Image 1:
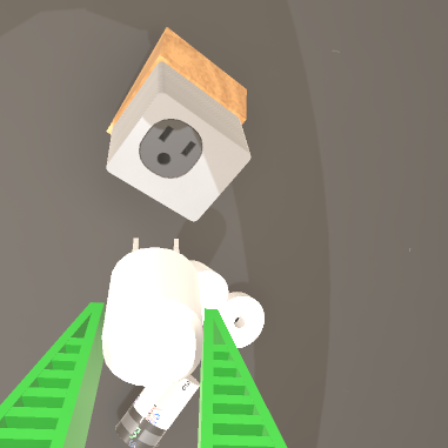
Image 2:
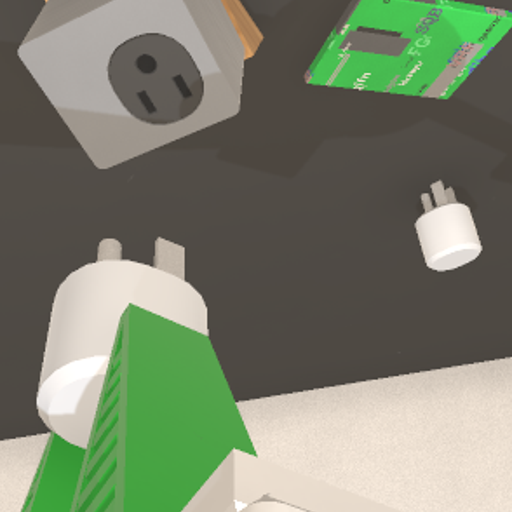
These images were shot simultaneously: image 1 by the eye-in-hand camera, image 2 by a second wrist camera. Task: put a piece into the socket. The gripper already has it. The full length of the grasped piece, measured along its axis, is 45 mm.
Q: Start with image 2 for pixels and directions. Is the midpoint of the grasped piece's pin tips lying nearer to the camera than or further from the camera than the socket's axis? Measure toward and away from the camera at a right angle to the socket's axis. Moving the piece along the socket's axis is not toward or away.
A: Nearer

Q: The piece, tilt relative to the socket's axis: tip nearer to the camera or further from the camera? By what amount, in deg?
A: 0 degrees

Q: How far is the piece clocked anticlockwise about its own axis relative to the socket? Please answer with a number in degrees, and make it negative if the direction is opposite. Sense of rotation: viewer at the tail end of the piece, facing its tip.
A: 34

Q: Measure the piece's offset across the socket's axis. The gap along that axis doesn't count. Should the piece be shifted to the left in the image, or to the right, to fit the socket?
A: It should be shifted to the left.

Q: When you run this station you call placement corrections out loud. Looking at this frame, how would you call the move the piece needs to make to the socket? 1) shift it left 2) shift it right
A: 1
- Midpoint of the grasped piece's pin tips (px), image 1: x=156, y=259
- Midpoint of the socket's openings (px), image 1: x=171, y=149
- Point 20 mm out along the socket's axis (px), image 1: x=172, y=170
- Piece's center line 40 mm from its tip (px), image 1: x=153, y=338
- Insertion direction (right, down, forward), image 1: [-0.13, -0.62, 0.78]
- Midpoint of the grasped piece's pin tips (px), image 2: x=135, y=255
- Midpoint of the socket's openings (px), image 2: x=156, y=81
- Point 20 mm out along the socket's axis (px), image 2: x=147, y=112
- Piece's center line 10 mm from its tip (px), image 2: x=133, y=286
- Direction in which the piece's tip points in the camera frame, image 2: [-0.07, -0.68, 0.73]
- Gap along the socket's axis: 90.3 mm
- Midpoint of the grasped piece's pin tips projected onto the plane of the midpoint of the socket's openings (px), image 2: x=179, y=70
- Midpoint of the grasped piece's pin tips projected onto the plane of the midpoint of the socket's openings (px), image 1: x=156, y=140

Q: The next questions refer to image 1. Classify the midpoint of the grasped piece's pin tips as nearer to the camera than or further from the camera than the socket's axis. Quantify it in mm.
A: Nearer, 4.6 mm

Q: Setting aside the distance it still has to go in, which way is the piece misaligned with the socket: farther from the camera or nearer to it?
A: Nearer
